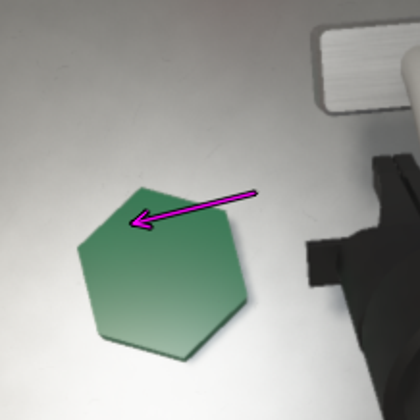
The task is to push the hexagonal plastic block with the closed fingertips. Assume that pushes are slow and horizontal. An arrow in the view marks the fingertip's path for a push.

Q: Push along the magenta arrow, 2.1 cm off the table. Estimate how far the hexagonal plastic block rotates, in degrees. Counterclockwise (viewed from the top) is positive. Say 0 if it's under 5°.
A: 39
